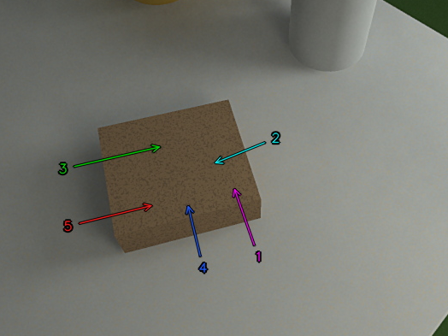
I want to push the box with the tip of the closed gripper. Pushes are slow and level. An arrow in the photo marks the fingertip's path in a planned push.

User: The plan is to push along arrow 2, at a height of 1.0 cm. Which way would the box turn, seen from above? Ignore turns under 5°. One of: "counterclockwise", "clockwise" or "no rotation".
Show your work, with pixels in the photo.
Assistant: The push goes from (264, 142) to (215, 162).
In the photo, it goes mostly left.
The center of mass is at (179, 172). Projected to the push's height, it's at (180, 177).
The push's line passes through the center of mass.
Pushing left, through the center of mass, slides it with almost no turn.
Answer: no rotation
